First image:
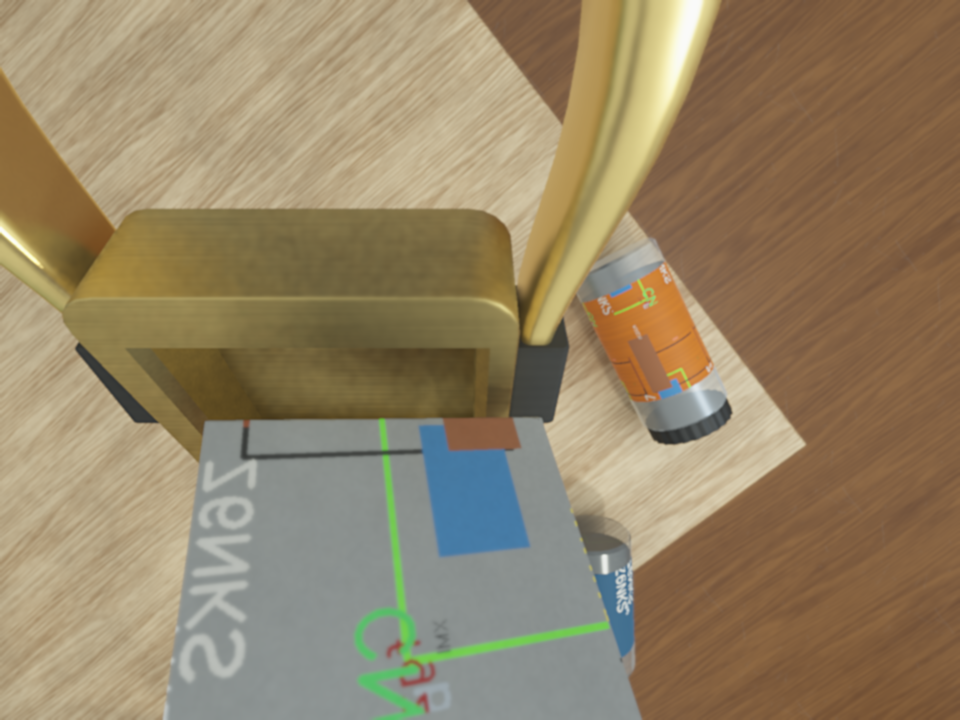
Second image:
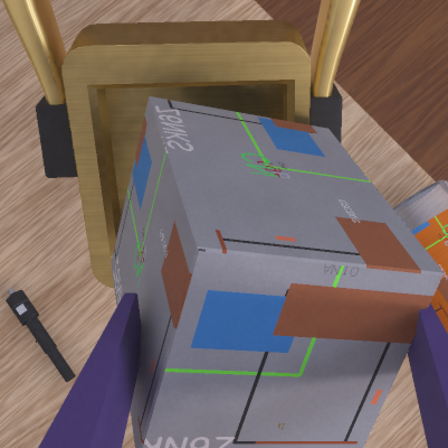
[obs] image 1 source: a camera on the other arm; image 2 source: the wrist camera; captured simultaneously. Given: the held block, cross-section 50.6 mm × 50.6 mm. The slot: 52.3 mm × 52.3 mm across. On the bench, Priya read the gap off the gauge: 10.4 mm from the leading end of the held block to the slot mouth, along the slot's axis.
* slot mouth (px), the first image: [343, 436]
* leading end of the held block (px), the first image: [368, 488]
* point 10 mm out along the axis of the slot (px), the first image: [335, 483]
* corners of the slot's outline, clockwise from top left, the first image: [143, 355], [476, 355], [472, 488], [256, 488]
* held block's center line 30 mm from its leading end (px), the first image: [383, 672]
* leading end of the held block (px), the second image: [218, 195]
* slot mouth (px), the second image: [197, 173]
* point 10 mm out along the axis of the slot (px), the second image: [196, 190]
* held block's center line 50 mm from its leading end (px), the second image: [263, 304]
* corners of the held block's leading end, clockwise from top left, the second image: [148, 95], [328, 127], [276, 277], [110, 261]
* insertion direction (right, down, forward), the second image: [-0.07, -0.50, 0.87]
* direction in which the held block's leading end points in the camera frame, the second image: [-0.26, -0.48, 0.84]
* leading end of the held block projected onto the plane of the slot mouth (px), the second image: [218, 177]
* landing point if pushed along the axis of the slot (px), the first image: [374, 439]
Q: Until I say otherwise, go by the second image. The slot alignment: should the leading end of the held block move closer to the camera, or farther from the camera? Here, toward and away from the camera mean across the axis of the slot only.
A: closer
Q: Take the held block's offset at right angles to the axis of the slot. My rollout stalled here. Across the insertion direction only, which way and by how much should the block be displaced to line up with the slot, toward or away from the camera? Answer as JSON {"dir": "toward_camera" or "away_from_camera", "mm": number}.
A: {"dir": "toward_camera", "mm": 1.1}
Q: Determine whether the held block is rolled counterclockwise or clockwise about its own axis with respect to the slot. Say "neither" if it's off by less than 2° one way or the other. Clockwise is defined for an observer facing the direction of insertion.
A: clockwise
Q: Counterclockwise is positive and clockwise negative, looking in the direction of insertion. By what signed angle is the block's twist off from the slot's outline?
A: -17.0°
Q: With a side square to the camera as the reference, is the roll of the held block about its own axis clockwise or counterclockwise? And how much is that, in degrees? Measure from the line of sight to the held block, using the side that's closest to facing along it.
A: clockwise, 34.0°
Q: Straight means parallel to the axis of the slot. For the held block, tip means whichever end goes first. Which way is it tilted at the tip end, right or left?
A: left
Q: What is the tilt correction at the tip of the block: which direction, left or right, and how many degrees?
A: Right, 11.1°
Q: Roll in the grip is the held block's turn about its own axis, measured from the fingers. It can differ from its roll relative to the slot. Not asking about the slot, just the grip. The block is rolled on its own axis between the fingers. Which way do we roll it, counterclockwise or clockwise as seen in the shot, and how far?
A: Counterclockwise, 17.0°
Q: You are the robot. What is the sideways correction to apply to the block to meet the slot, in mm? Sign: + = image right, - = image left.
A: -6.1 mm
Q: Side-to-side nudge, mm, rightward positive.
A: -6.1 mm
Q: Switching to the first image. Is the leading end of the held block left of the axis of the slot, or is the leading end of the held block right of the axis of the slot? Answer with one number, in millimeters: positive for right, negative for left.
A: 6.2
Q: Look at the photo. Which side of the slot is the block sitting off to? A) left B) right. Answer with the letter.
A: B
